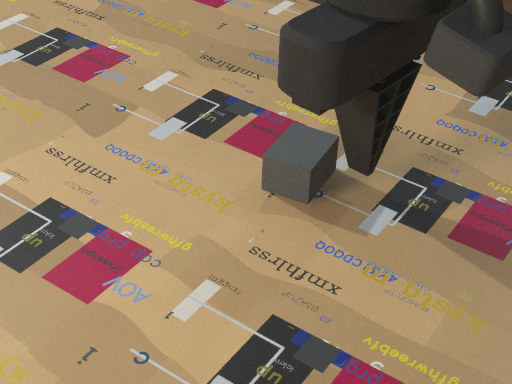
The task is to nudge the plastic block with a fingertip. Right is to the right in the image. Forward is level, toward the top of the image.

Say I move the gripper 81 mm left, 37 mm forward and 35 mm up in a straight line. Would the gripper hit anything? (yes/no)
yes
